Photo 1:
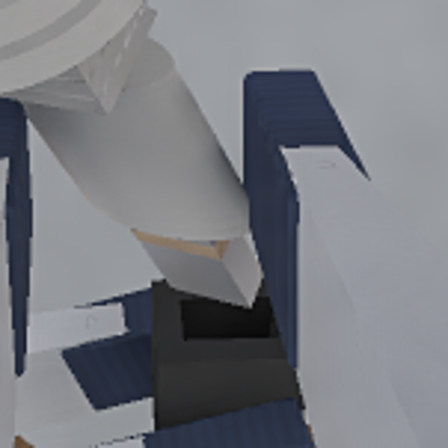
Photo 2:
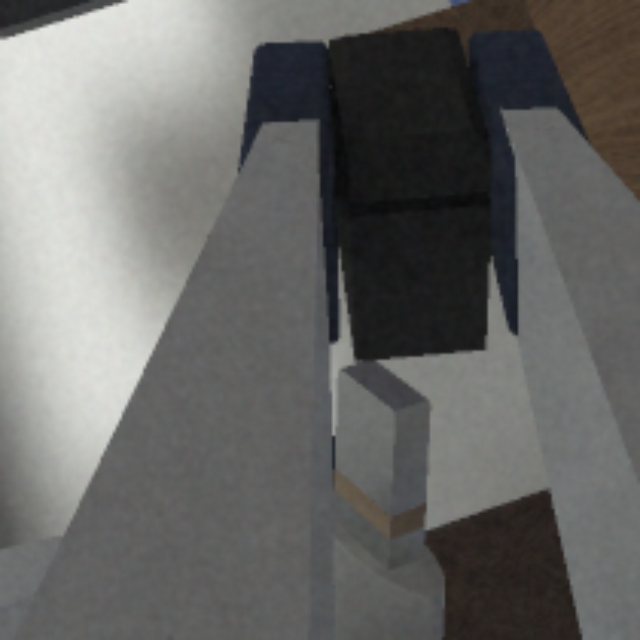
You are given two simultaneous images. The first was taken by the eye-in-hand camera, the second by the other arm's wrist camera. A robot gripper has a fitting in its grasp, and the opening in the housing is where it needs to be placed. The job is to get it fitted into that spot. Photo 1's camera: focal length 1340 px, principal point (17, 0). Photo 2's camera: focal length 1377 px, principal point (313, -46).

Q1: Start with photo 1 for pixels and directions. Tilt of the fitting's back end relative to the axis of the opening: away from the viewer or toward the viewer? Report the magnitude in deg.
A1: toward, 9 degrees
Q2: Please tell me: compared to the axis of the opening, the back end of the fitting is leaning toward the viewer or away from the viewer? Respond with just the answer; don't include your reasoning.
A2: toward
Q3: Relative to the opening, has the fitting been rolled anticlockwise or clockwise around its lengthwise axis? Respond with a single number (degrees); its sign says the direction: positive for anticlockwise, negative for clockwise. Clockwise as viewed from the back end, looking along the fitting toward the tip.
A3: -28
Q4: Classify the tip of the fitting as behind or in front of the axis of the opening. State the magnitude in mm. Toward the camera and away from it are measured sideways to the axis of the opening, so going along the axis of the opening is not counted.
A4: in front, 3.2 mm
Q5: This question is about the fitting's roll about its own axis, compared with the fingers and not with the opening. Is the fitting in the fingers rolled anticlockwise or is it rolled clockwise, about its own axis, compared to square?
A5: clockwise
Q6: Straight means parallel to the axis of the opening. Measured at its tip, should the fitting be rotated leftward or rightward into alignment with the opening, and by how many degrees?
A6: Leftward, 19°
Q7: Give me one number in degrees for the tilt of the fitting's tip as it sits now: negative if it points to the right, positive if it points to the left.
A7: -19°
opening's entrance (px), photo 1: (229, 318)
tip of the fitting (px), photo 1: (218, 281)
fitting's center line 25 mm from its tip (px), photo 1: (149, 174)
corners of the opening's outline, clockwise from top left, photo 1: (179, 299), (273, 296), (280, 337), (183, 340)
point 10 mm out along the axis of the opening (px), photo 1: (232, 272)
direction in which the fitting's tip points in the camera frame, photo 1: [0.40, 0.61, 0.68]
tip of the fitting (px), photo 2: (383, 383)
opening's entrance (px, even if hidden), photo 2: (407, 287)
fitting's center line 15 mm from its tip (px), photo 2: (378, 506)
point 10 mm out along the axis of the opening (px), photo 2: (407, 352)
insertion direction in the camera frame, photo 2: [-0.04, -0.84, -0.54]
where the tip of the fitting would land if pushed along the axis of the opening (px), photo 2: (382, 305)
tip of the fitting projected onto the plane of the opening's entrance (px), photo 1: (215, 338)
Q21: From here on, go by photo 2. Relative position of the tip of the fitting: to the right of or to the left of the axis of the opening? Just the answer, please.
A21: left
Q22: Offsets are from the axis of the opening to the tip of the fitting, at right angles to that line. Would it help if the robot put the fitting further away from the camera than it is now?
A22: Yes
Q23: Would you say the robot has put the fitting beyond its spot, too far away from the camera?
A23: No
